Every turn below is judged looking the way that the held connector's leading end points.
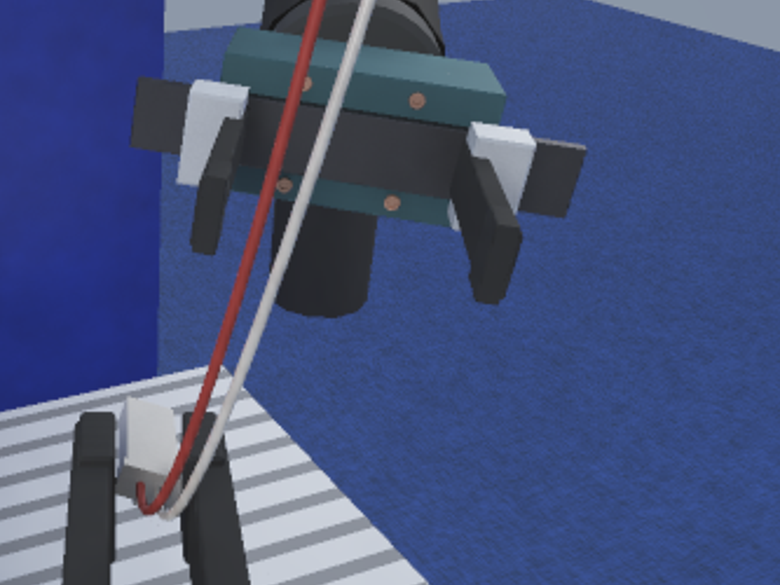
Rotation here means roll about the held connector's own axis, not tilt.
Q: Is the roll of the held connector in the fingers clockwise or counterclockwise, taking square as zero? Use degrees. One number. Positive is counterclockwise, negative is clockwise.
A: -18
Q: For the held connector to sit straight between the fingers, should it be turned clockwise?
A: no
